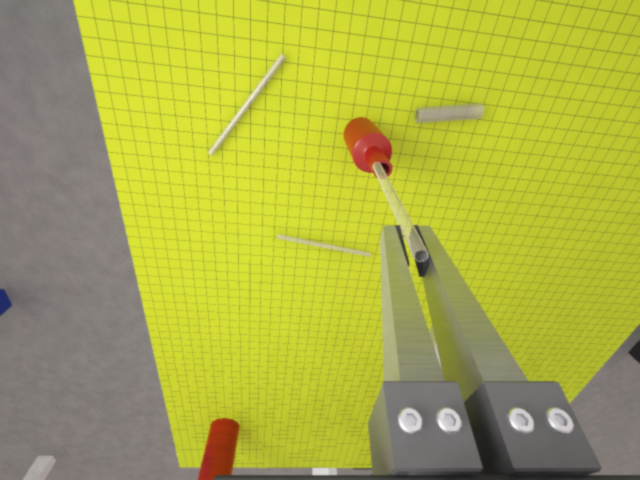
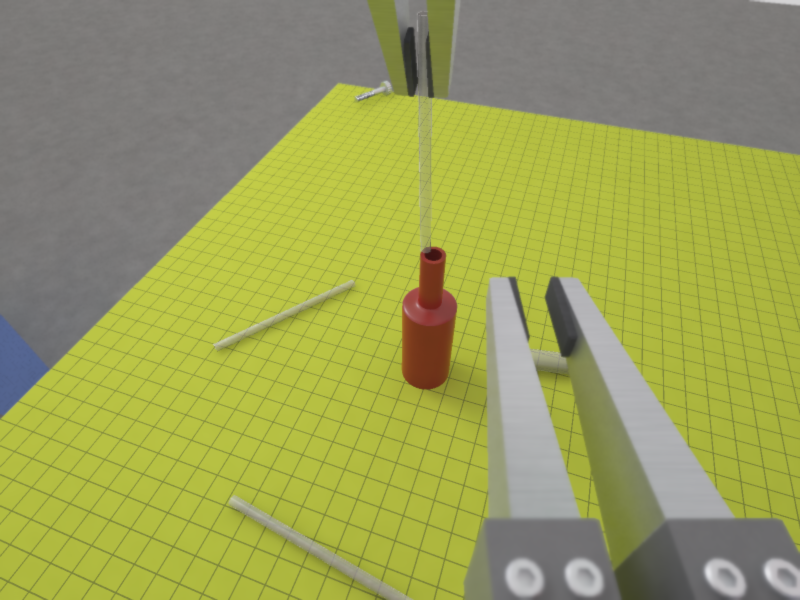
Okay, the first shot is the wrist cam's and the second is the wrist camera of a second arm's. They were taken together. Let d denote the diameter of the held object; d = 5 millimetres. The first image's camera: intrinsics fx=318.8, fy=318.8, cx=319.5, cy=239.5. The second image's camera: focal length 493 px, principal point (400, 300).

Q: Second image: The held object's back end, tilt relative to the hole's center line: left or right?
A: Left
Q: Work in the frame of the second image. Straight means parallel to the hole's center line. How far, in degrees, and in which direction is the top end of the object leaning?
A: 3° to the left
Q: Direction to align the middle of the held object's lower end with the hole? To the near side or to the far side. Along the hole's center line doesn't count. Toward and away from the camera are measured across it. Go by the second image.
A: Near side
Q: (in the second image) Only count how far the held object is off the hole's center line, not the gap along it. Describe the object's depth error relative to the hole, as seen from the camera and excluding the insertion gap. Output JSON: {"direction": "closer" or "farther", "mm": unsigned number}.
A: {"direction": "farther", "mm": 3.1}
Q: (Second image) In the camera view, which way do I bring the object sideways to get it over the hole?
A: To the right
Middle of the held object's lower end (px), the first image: (376, 165)
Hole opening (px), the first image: (382, 169)
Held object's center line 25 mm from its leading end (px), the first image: (383, 180)
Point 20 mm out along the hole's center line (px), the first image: (390, 181)
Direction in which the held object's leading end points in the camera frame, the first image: [0.00, -0.51, 0.86]
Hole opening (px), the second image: (433, 254)
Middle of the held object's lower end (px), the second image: (425, 249)
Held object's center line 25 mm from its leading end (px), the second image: (425, 204)
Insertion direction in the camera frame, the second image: [0.00, 0.68, 0.73]
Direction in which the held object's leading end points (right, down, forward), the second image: [0.04, 0.70, 0.71]
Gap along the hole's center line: 0.3 mm
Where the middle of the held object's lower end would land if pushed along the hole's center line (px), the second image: (425, 249)
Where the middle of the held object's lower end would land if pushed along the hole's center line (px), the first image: (376, 165)
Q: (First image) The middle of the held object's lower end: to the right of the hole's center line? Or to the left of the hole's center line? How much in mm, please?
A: 4.0 mm left
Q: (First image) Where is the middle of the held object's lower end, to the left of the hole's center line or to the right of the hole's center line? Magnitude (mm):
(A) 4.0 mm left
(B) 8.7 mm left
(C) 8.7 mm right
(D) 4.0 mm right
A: A
